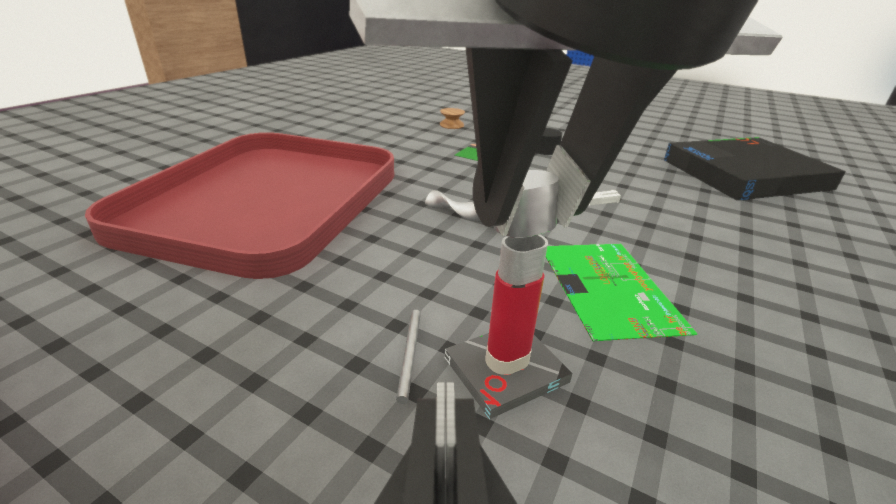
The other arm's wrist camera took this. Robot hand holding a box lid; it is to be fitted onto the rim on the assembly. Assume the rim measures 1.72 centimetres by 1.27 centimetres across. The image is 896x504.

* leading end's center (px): [525, 225]
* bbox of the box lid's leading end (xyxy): [494, 214, 556, 238]
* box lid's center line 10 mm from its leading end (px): [525, 198]
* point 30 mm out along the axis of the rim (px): [536, 163]
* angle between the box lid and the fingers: 23 degrees
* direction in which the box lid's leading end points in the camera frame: [0.07, 0.88, 0.46]
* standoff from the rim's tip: 7.9 mm
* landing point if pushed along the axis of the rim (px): [522, 244]
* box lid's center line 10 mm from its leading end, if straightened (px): [528, 199]
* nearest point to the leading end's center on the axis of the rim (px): [527, 222]
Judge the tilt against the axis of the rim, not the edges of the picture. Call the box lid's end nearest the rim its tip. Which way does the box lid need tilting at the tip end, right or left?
Left
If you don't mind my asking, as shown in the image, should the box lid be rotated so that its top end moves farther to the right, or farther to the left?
Its top end should move 7° farther to the right.
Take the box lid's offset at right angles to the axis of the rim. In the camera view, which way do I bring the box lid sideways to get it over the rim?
To the right
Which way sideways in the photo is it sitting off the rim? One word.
left
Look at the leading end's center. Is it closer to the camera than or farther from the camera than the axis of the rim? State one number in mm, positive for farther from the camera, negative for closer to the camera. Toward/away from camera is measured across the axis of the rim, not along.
-2.5
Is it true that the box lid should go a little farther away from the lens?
Yes
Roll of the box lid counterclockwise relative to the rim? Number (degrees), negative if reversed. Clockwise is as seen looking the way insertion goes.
-7
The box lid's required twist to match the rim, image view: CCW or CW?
CCW
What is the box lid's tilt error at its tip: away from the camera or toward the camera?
The tip is off by 3° toward the camera.
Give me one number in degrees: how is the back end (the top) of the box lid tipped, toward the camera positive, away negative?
-3°
